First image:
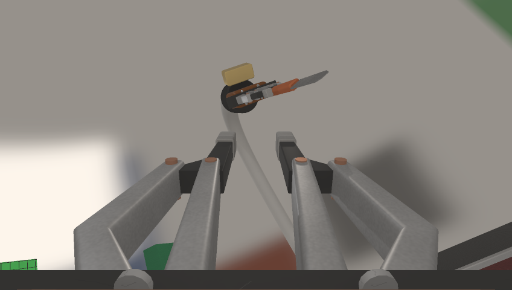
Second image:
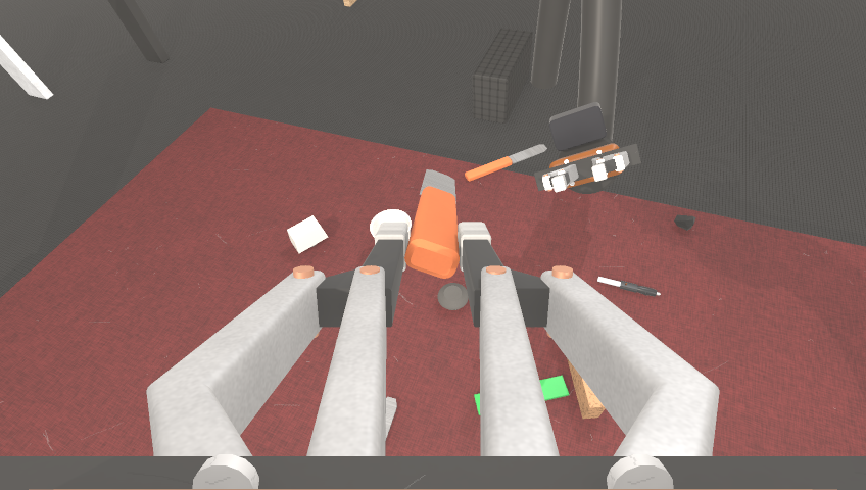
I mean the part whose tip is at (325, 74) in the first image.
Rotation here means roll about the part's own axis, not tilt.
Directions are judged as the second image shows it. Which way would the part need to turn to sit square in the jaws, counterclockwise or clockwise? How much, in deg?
Counterclockwise, 19°

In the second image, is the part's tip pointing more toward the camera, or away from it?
Away
